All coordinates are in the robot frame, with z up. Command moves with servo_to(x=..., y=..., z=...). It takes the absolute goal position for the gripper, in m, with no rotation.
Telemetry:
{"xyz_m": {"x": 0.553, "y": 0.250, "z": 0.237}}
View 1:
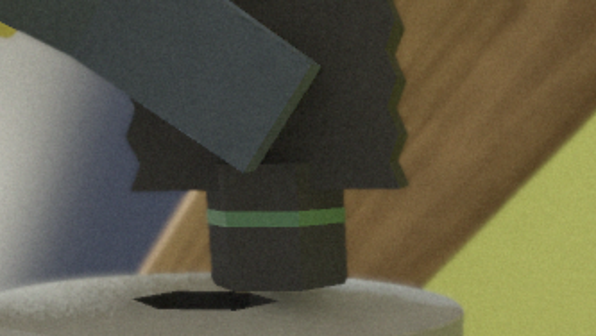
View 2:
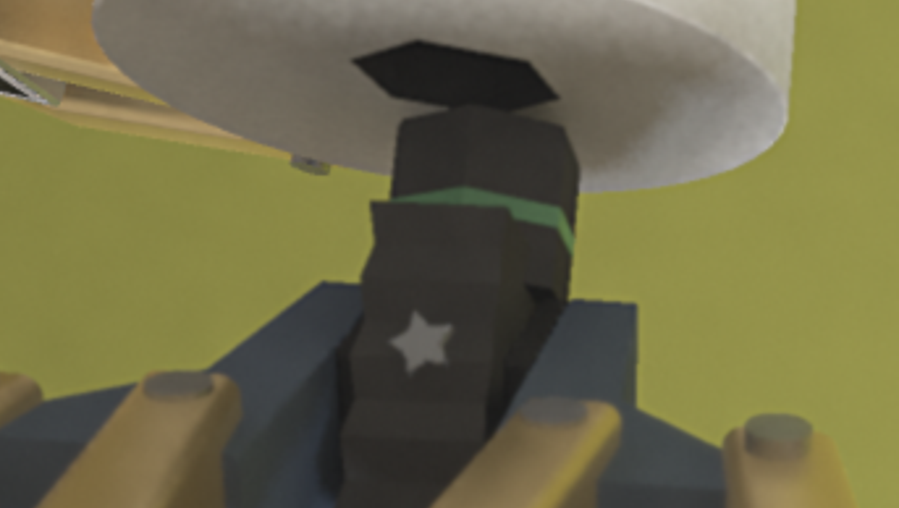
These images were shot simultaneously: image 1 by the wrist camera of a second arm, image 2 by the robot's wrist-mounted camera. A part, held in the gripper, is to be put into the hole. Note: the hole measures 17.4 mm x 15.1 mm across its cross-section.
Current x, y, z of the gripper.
{"x": 0.553, "y": 0.250, "z": 0.237}
